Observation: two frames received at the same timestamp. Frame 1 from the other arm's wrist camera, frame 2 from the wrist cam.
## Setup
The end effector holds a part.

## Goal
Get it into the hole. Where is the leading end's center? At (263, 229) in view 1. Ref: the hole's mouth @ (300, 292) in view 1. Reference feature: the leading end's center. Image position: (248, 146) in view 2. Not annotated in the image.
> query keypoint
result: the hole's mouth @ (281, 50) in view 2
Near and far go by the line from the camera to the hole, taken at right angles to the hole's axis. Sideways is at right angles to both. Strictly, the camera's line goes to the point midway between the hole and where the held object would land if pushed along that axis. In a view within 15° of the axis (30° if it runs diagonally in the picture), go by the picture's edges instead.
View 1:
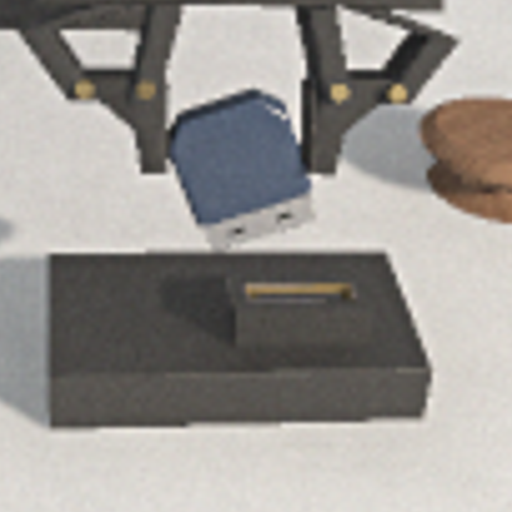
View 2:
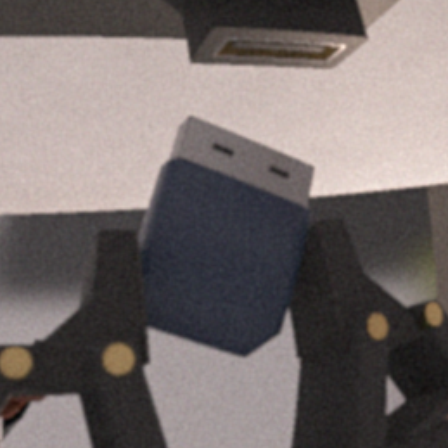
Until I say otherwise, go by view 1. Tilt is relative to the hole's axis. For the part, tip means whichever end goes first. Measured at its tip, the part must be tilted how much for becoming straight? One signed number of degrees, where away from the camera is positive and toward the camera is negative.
-4°
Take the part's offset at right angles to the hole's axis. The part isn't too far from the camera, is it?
No, it isn't.
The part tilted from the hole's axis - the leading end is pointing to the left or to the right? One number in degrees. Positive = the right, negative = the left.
21
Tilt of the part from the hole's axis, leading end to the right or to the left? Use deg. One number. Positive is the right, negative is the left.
21
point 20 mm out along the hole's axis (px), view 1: (307, 232)
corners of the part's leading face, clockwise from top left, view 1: (210, 238), (313, 205), (318, 219), (213, 253)
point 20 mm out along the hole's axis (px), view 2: (297, 139)
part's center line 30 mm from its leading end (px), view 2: (208, 292)
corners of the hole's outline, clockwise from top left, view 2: (227, 38), (344, 46), (326, 60), (214, 55)
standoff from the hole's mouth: 21.3 mm
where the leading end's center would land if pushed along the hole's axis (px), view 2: (233, 48)
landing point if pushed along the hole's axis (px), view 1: (258, 294)
